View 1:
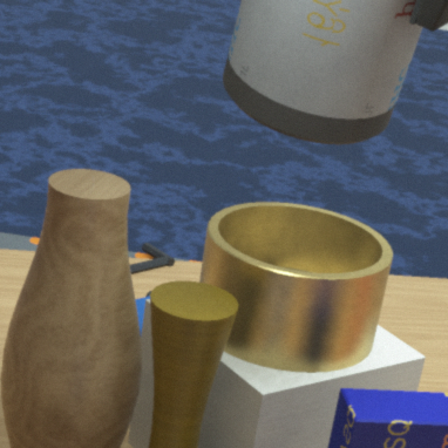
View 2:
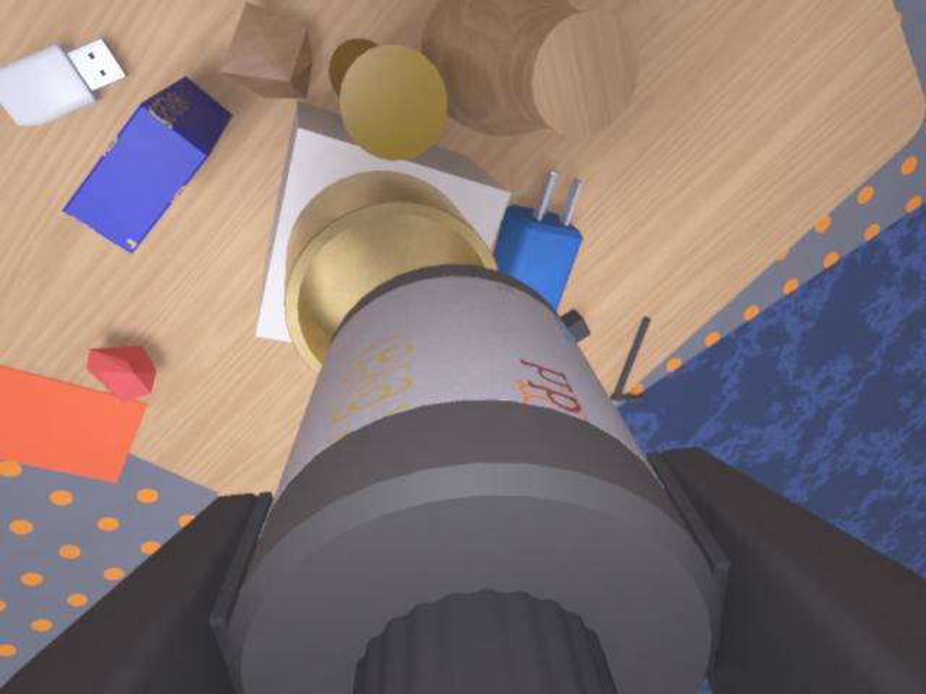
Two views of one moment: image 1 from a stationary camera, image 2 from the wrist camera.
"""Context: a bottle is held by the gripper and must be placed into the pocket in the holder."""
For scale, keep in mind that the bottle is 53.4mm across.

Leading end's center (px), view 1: (304, 101)
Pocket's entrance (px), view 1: (300, 237)
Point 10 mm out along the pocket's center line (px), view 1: (305, 209)
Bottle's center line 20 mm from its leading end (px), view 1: (322, 43)
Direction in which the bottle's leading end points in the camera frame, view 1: [-0.21, 0.76, 0.62]
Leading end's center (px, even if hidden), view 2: (452, 382)
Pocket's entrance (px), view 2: (398, 309)
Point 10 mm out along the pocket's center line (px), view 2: (403, 325)
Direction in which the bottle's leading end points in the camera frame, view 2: [-0.06, -0.42, 0.91]
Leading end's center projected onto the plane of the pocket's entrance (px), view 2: (414, 293)
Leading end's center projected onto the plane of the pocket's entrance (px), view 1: (281, 236)

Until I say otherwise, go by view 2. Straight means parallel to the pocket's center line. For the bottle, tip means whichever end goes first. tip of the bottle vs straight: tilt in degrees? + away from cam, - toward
+9°

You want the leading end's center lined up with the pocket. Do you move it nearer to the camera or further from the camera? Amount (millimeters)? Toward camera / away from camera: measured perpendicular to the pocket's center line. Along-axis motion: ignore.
2.8 mm further

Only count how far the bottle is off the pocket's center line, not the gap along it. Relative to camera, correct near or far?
Far

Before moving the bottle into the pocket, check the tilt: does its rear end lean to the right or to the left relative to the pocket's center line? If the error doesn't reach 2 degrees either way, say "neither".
Left

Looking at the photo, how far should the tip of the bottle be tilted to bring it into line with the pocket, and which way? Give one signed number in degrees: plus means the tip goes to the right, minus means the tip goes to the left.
-9°

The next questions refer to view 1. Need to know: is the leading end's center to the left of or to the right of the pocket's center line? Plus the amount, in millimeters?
6.2 mm left

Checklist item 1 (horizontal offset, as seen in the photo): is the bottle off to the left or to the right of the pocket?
Left
